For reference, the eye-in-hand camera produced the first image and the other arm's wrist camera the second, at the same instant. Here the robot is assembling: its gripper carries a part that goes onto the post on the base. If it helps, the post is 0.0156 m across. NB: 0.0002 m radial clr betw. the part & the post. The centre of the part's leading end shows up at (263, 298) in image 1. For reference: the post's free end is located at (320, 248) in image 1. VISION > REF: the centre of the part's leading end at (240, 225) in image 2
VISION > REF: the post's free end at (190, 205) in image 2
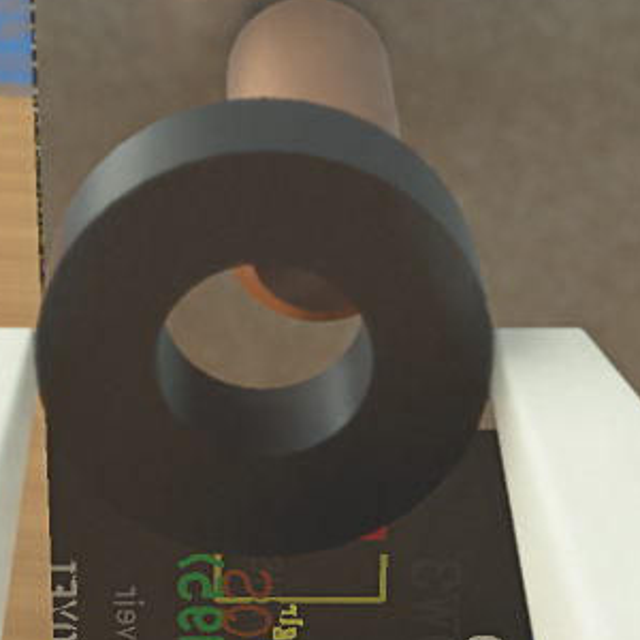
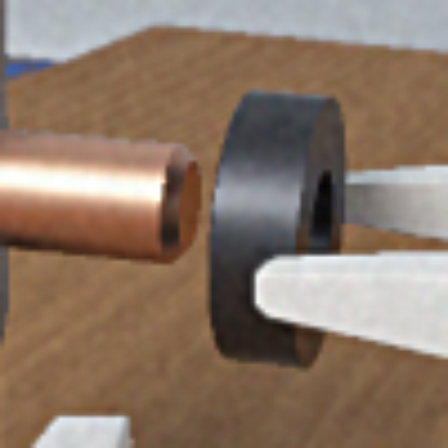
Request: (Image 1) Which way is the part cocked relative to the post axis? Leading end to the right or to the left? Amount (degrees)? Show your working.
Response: Leading end at (263, 298)
10 mm back along its center line: (264, 359)
If it were straight, that would be at (264, 359)
The difference has a component of 0.4 px to the left
At about 13.43 px/mm, that's 0.4 / 13.43 = 0.0 mm
Its back end leans asin(0.0 / 10) = 0° that way
So: 0 degrees

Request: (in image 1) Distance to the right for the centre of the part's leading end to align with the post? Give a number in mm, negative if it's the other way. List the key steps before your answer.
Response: Leading end at (263, 298), post at (320, 248)
Gap along the axis ≈ 7.8 mm
Pushed straight on, it lands at (262, 254)
Its miss has a component of 58.5 px to the left
Scale that way ≈ 12.27 px/mm
Offset = 58.5 / 12.27 = 4.8 mm
So: 4.8

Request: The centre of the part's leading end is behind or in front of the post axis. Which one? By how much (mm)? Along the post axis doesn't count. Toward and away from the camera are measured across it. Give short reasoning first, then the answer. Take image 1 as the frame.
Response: Image 1: leading end at (263, 298), post at (320, 248)
Image 2: leading end at (240, 225), post at (190, 205)
Let g be the gap along the axis, d the offset away from image 1's camera, and s the offset to the right in image 1
s ≈ -4.8 mm
In image 1 it looks 3.6 mm out along the axis: 0.44 g + 0.9 d + 0.03 s = 3.6
In image 2 it looks 6.5 mm out along the axis: 0.97 g + 0.08 d + 0.23 s = 6.5
Solving: g = 7.8 mm, d = 0.3 mm
So: 0.3 mm behind

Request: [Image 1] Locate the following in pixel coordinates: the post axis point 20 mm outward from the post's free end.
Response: (329, 366)

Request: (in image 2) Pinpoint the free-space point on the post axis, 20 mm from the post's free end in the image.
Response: (342, 220)

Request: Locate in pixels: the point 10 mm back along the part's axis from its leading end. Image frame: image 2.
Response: (318, 232)

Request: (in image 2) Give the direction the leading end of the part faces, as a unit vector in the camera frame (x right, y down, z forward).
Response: [-0.98, -0.10, 0.17]

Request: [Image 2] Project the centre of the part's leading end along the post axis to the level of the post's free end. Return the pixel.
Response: (180, 219)

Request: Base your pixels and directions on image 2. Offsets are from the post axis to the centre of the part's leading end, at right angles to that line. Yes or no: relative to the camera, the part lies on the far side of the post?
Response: No
